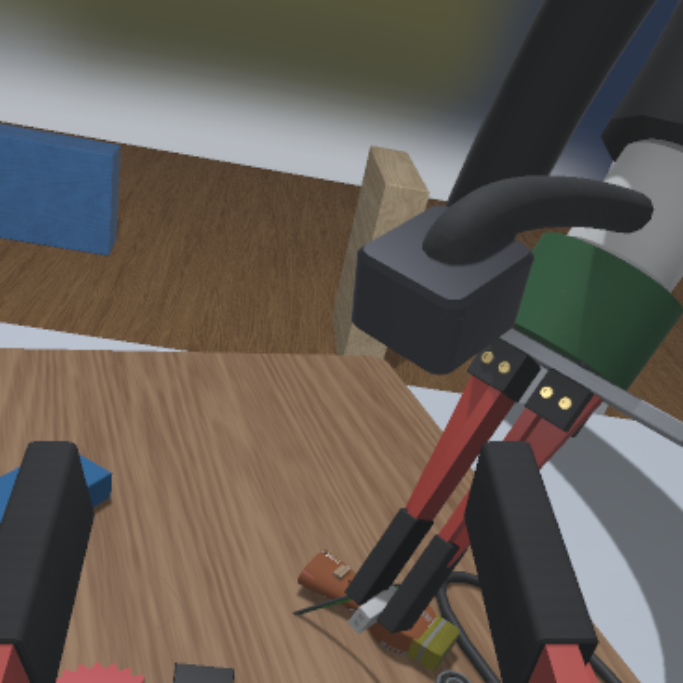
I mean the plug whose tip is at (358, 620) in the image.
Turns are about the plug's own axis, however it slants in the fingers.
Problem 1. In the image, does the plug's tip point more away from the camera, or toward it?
toward
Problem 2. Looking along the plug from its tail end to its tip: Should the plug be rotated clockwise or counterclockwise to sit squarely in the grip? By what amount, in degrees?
10° clockwise
